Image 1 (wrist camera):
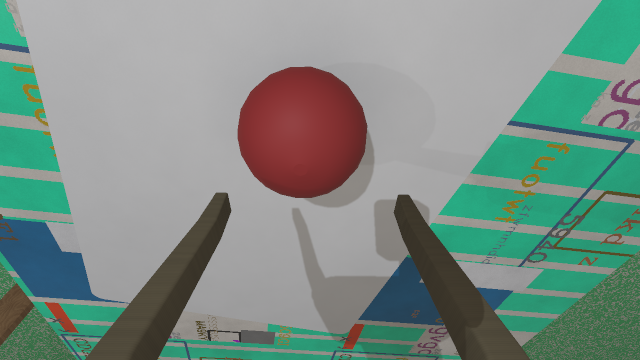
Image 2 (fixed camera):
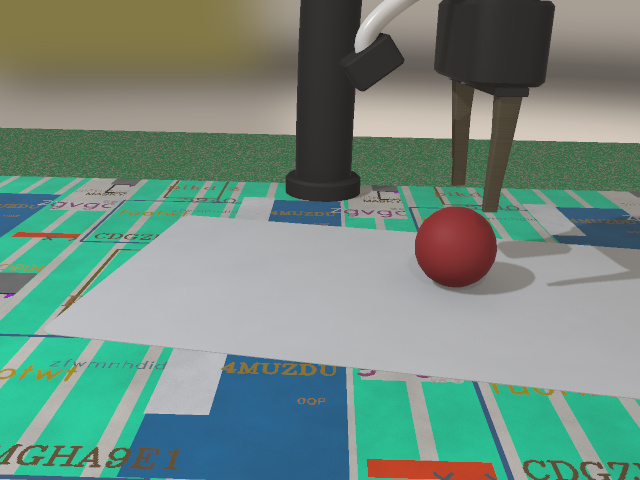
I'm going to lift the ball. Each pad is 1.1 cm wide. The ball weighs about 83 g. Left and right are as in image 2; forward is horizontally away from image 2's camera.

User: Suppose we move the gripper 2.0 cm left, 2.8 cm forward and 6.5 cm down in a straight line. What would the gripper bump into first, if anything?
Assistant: The ball
